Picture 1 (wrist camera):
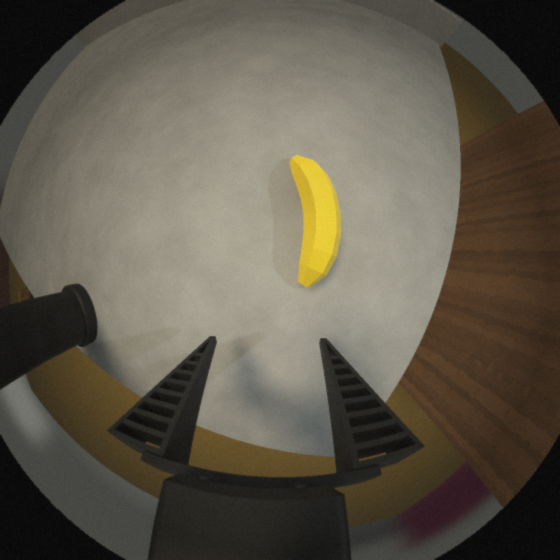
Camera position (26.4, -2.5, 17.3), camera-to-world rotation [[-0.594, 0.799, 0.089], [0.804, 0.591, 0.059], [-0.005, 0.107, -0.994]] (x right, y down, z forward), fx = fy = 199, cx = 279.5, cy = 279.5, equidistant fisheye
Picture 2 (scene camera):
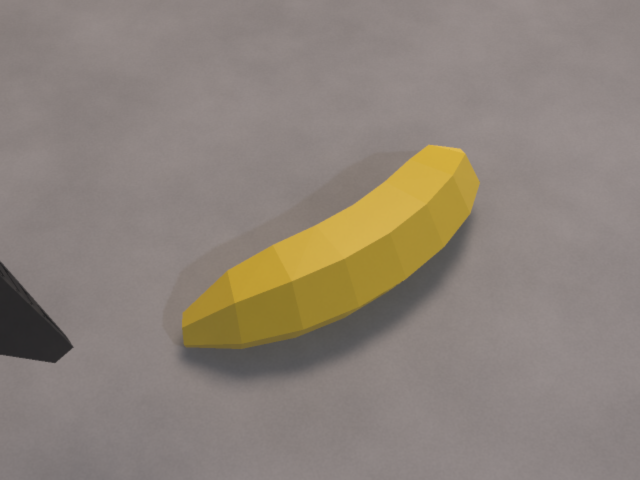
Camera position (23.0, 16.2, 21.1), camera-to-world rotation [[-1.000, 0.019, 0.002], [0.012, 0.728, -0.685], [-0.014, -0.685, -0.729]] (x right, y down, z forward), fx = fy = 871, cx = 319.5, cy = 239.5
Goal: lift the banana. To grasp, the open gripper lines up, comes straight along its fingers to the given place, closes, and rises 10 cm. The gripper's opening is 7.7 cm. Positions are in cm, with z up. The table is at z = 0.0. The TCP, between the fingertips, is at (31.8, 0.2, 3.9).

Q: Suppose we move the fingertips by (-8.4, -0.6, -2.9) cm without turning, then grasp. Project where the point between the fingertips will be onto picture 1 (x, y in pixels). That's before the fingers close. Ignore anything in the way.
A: (323, 244)

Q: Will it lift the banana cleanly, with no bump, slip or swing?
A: Yes.

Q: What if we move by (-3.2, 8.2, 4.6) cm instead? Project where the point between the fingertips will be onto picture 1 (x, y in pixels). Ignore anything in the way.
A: (397, 393)

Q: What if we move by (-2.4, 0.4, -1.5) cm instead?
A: (290, 313)

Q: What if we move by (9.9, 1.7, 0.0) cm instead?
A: (222, 421)

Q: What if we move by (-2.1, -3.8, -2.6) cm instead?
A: (246, 283)
